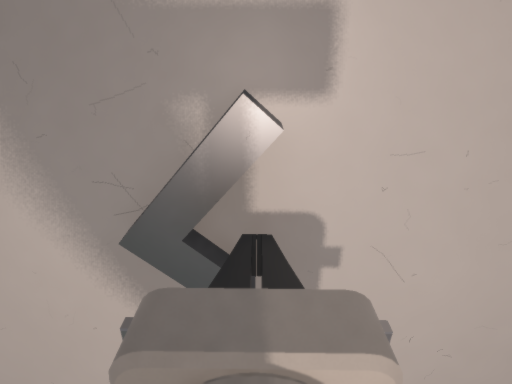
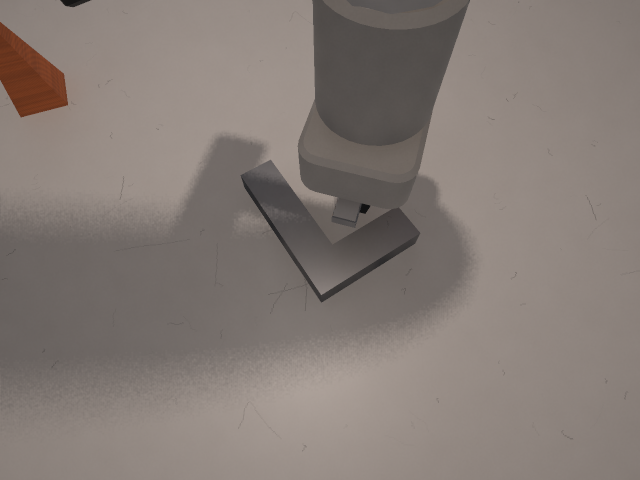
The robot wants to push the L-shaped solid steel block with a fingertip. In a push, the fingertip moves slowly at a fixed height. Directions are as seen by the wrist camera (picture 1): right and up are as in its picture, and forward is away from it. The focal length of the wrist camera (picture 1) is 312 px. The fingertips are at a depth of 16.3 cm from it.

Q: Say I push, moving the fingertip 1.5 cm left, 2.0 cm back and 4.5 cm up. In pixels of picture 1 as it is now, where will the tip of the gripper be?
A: (224, 152)

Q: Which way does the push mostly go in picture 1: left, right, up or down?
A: up

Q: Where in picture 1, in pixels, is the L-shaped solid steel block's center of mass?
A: (201, 216)

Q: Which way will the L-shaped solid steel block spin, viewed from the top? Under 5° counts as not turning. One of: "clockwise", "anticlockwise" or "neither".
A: anticlockwise

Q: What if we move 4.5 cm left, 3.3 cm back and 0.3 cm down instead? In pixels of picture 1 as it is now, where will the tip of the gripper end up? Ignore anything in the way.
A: (148, 265)
